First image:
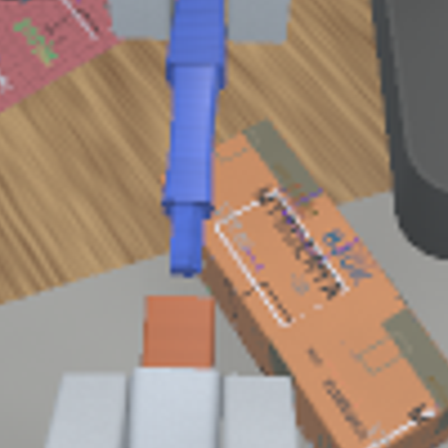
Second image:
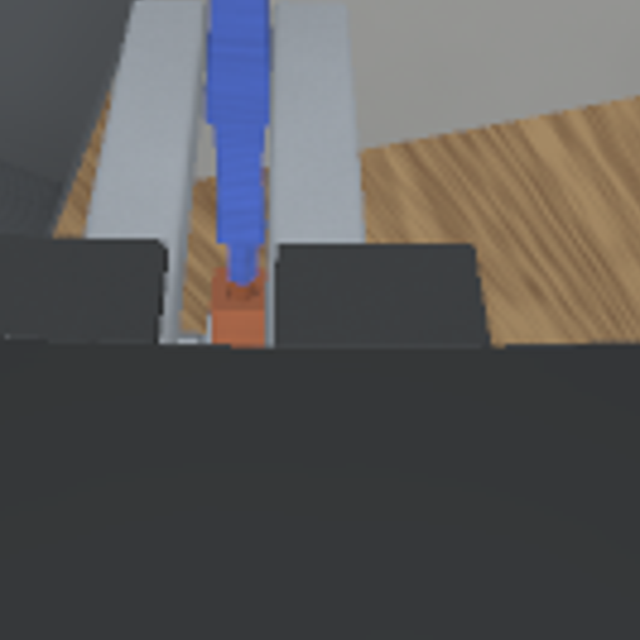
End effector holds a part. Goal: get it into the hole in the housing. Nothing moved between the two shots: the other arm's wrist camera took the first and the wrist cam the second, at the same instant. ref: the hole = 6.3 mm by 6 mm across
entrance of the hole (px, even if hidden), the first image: [181, 307]
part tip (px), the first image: [184, 271]
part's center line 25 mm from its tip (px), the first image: [192, 138]
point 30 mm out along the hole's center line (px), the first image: [191, 146]
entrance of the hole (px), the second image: [241, 288]
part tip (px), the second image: [241, 275]
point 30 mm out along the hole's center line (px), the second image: [240, 165]
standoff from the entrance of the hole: 5.6 mm
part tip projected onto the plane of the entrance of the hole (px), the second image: [242, 296]
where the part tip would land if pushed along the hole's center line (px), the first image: [182, 303]

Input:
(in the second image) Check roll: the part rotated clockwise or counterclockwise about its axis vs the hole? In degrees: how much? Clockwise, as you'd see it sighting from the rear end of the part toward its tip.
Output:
Unclear from this view: somewhere between 13 deg clockwise and 39 deg counterclockwise. A closer look or another angle would help.

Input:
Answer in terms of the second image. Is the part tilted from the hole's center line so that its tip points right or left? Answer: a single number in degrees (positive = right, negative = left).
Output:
0

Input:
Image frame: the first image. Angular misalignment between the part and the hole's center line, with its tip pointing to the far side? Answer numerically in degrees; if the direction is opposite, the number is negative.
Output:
0
